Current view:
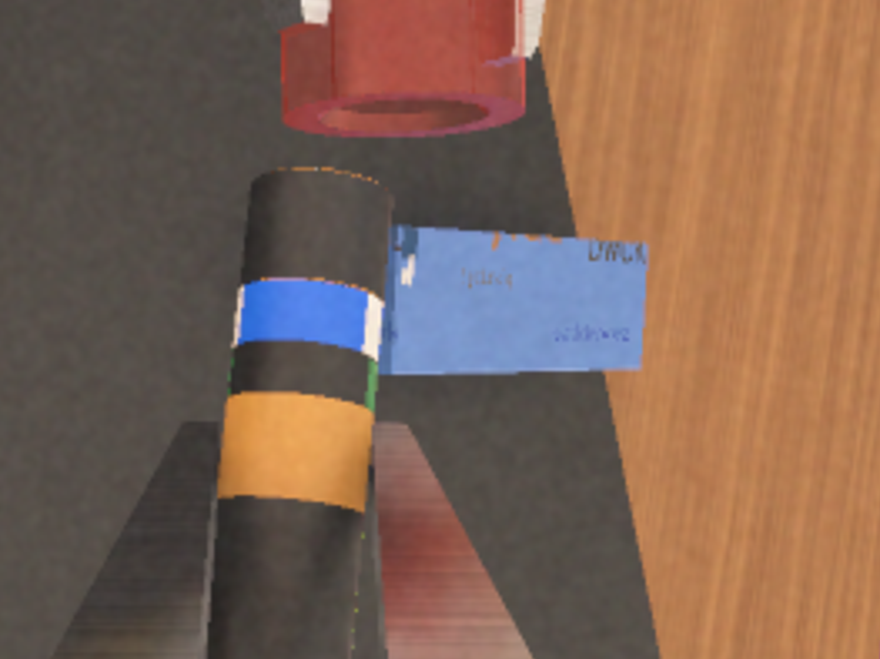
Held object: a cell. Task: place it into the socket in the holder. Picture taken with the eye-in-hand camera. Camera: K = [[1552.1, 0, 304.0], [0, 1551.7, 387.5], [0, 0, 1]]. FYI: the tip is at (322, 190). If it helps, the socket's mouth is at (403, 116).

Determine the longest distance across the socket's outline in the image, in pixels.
142 px
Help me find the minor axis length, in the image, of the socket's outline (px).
26 px
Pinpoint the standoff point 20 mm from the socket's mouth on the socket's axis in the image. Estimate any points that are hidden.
(408, 300)
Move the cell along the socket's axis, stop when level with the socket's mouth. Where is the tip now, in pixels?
(319, 93)
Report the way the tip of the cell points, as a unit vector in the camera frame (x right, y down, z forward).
[0.10, -0.97, 0.20]
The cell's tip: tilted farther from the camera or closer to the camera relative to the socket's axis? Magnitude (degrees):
farther, 11°
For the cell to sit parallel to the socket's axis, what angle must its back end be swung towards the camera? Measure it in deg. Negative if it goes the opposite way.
-11
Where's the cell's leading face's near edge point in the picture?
(321, 165)
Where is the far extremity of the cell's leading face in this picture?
(323, 212)
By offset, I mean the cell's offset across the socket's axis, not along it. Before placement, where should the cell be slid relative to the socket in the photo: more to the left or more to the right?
It should be slid more to the right.
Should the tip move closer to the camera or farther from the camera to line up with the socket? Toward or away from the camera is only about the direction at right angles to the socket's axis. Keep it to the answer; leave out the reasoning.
farther
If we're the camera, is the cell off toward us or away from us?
toward us
